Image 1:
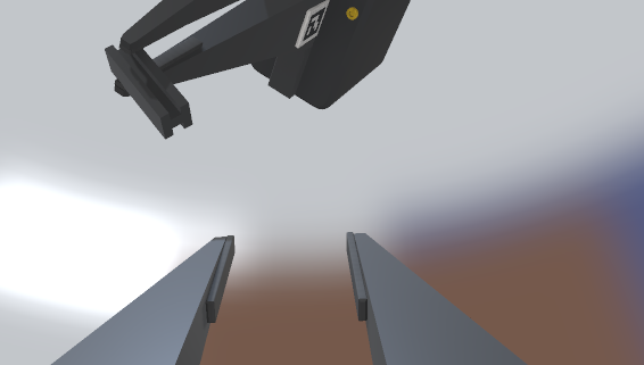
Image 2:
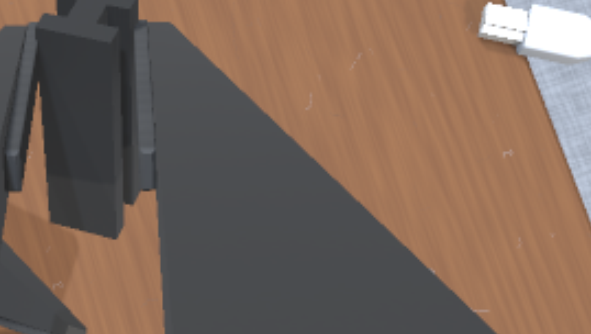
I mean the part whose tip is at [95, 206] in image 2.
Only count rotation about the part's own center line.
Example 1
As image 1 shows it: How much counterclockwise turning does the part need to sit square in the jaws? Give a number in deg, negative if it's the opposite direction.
-20
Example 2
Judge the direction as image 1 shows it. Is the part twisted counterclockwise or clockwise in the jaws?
Counterclockwise
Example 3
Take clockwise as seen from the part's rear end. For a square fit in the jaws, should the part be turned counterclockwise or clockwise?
Counterclockwise
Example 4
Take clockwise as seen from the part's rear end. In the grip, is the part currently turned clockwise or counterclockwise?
Clockwise
